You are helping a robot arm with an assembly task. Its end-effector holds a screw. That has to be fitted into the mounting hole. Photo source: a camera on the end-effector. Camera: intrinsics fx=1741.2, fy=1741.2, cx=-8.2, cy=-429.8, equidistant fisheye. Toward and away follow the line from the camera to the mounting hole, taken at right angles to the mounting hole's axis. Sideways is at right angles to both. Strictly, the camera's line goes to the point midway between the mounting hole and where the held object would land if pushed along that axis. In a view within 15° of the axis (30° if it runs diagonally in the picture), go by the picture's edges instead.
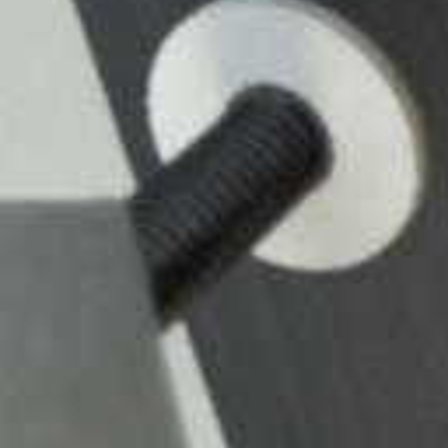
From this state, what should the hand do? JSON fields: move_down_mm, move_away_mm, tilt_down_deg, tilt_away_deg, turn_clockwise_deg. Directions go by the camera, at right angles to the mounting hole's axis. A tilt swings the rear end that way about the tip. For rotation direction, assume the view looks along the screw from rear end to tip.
{"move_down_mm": -0.2, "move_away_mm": 0.0, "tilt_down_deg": 0, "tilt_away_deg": 1, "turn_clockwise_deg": 0}
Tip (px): [278, 143]
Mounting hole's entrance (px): [277, 140]
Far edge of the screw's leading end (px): [247, 172]
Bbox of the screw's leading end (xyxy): [228, 92, 329, 193]
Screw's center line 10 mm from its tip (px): [199, 216]
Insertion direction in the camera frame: [0.61, -0.21, 0.76]
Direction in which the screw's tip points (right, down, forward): [0.61, -0.21, 0.77]
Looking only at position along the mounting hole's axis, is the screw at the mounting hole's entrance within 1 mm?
Yes
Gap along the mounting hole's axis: 0.2 mm
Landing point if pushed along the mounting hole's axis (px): [279, 142]
